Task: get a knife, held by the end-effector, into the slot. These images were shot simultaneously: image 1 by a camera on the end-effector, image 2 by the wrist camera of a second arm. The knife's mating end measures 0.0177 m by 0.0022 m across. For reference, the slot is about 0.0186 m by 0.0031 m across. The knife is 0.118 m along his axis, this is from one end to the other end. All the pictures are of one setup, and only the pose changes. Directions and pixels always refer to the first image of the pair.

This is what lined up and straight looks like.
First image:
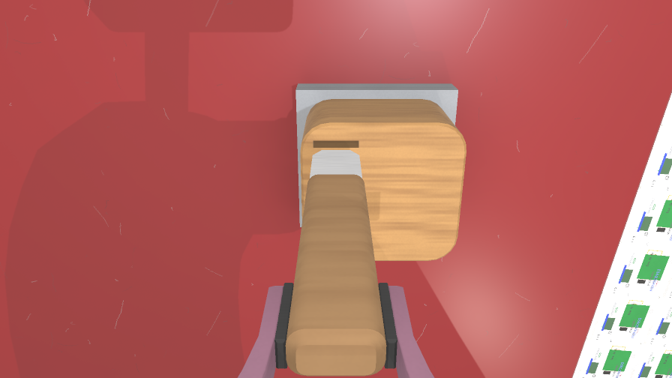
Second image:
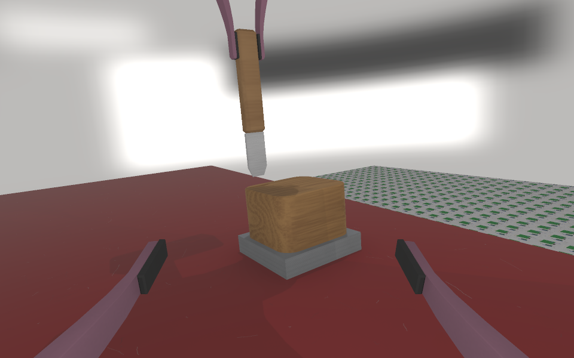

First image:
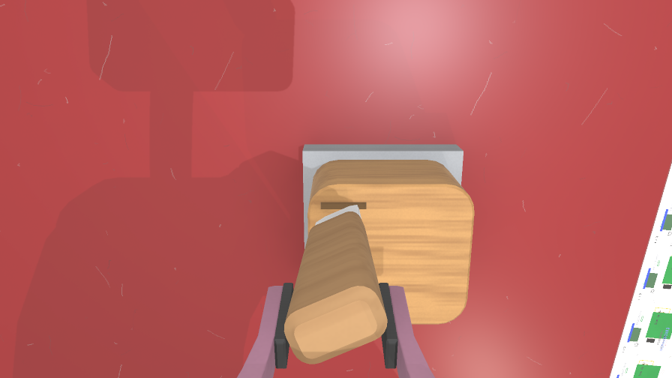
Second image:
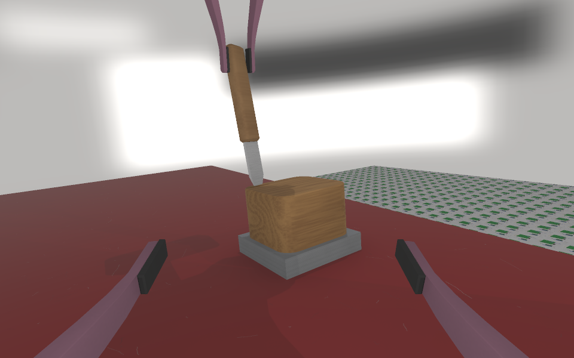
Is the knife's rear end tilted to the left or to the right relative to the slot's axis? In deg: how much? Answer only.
0°

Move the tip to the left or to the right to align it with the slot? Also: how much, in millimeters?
2.5 mm right

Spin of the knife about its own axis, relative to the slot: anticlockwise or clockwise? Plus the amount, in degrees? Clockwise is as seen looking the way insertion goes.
24° anticlockwise

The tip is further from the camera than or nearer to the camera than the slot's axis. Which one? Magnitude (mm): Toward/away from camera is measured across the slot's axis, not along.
2.4 mm further

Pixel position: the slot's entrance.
(343, 205)

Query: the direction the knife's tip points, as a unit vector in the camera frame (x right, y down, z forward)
[0.01, -0.13, 0.99]

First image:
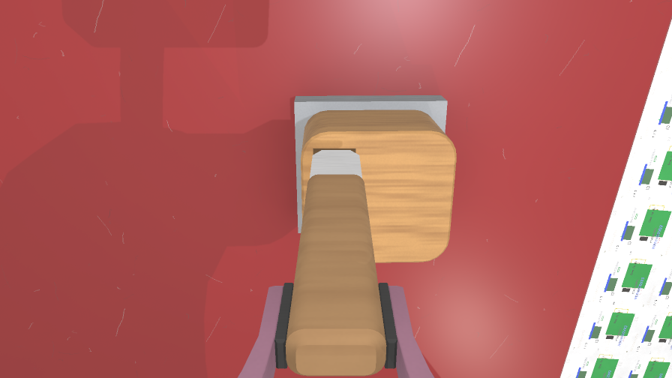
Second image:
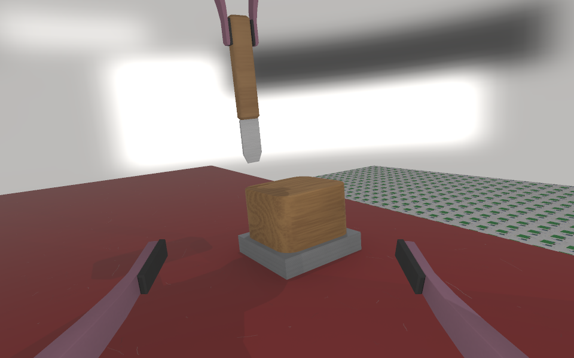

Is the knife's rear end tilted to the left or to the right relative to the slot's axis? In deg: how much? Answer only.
2° left

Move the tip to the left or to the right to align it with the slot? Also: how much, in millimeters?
0.7 mm left

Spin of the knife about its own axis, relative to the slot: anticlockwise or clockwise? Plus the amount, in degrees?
0°

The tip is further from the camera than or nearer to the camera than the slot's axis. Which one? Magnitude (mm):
6.5 mm nearer

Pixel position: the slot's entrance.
(334, 151)

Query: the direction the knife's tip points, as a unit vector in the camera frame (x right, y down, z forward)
[0.00, -0.39, 0.92]

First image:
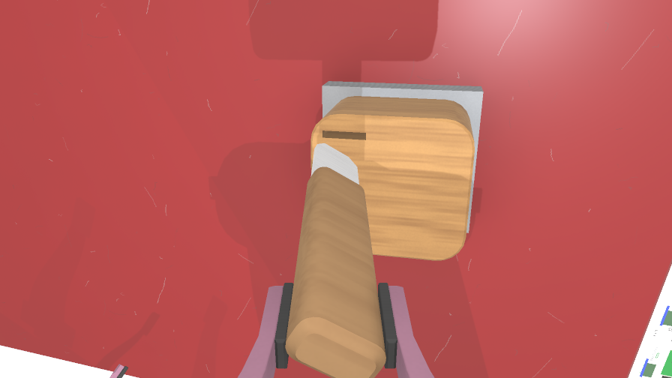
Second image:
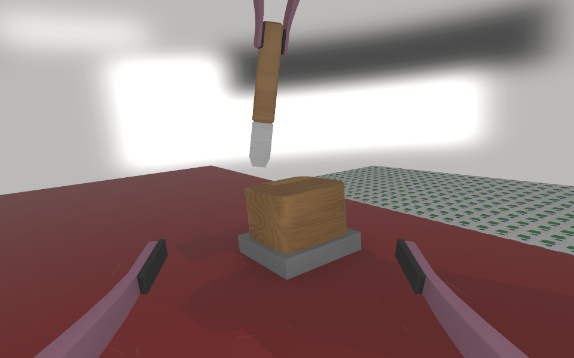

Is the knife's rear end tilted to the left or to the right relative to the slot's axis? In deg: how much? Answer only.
11° right

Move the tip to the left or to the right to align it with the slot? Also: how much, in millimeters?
0.1 mm right

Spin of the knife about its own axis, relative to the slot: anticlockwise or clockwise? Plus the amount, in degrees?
31° clockwise

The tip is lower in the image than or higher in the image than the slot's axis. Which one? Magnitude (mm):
2.1 mm lower

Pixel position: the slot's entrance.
(344, 135)

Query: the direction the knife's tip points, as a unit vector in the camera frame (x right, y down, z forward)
[0.00, -0.39, 0.92]

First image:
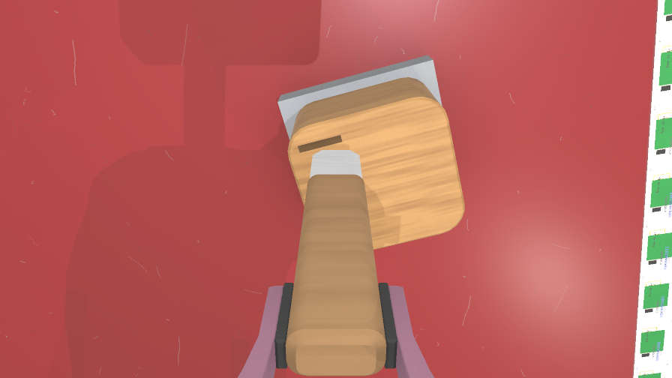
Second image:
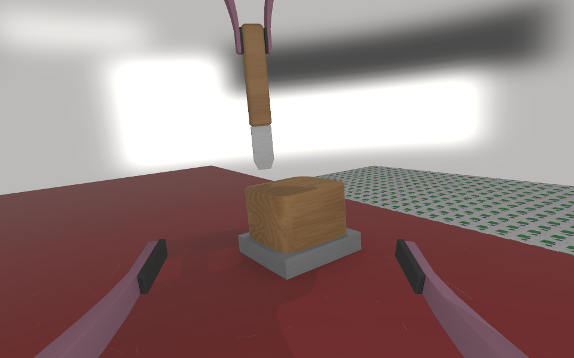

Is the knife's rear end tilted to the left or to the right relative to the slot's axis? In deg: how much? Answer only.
0°

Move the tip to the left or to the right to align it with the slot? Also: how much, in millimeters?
6.6 mm left

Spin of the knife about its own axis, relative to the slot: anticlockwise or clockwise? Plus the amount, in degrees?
15° clockwise

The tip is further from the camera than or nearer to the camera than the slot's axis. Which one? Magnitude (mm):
1.7 mm nearer

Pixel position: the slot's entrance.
(319, 144)

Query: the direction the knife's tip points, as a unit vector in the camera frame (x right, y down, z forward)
[0.00, -0.39, 0.92]

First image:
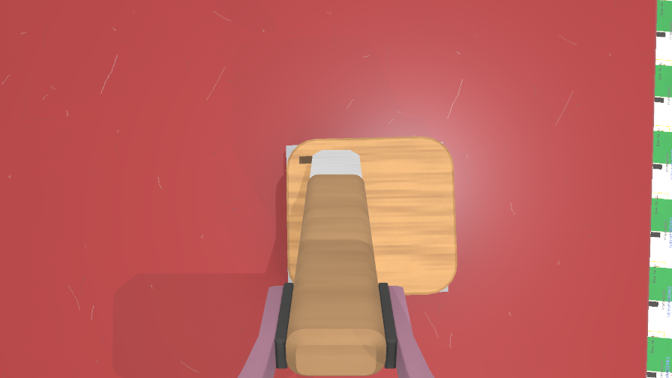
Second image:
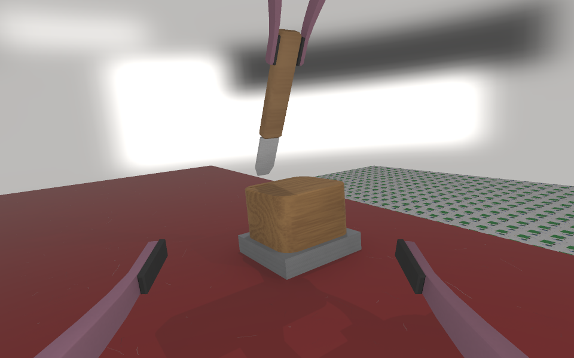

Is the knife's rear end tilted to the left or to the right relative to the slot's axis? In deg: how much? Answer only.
1° right

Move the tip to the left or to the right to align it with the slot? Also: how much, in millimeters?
5.8 mm left

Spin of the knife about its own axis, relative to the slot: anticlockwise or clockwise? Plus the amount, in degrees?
1° clockwise

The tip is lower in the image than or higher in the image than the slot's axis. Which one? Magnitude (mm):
2.2 mm higher

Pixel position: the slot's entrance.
(321, 159)

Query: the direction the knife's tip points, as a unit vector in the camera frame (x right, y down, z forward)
[0.00, -0.39, 0.92]
